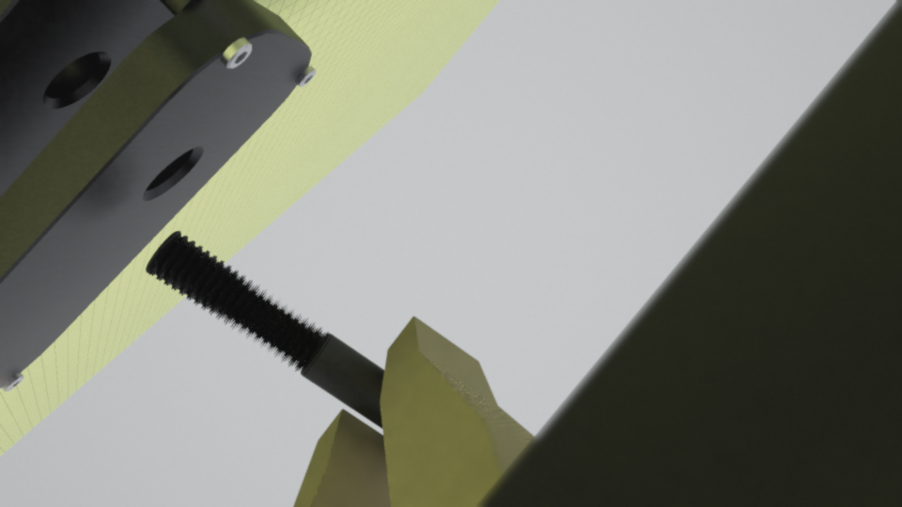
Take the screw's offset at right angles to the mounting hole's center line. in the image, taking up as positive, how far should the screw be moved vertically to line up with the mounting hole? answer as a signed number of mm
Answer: +11.3 mm

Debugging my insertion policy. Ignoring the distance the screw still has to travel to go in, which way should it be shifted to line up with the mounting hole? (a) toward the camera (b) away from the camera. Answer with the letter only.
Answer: a

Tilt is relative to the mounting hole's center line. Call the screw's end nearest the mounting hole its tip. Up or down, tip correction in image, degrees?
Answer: Up 10°

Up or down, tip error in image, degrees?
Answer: Down 10°

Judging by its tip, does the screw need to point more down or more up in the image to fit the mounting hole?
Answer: up
